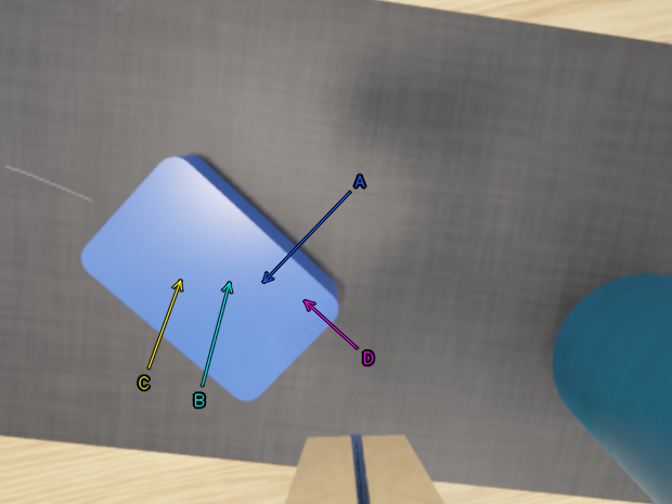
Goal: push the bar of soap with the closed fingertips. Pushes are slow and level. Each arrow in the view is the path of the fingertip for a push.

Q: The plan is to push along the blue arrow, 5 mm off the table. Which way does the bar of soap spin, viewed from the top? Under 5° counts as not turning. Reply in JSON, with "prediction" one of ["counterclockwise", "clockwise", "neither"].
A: {"prediction": "clockwise"}
